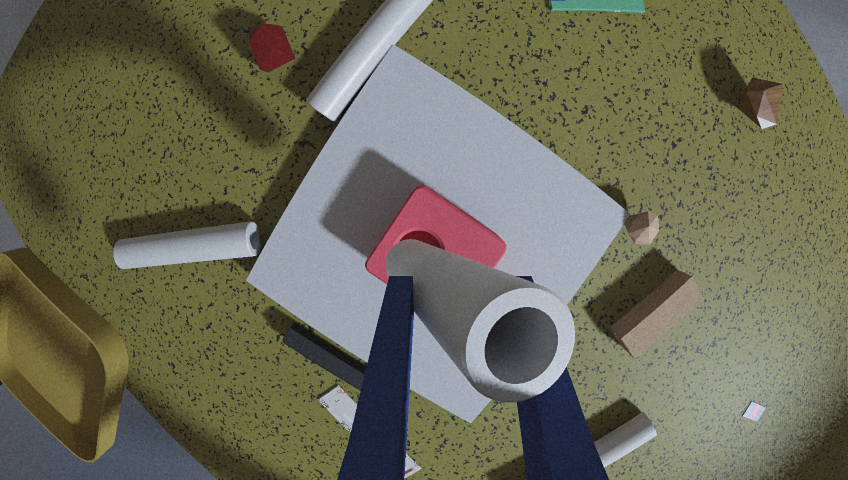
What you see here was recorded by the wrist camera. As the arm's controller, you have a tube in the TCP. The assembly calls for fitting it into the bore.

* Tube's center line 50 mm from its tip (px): (435, 283)
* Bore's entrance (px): (418, 253)
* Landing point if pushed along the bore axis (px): (414, 248)

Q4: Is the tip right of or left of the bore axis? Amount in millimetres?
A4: Left, 2.2 mm

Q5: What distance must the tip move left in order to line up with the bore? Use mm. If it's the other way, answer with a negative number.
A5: -2.2
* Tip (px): (410, 264)

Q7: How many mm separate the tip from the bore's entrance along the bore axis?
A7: Can't tell exactly when looking along the axis: roughly 19 to 43 mm. A side view would settle it.

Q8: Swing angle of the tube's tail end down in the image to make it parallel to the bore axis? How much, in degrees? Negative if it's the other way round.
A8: 5

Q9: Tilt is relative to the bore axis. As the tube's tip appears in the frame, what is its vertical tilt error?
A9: Tip tilted down
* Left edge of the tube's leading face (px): (384, 265)
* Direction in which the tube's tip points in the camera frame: [-0.20, -0.07, 0.98]
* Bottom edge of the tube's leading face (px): (410, 289)

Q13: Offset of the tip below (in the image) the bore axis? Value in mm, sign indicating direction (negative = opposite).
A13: -2.9

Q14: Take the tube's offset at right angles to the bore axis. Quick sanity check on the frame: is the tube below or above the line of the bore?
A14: Above

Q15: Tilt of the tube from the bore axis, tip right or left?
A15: Left

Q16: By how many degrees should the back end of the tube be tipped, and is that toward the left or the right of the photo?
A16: 13°, toward the left.
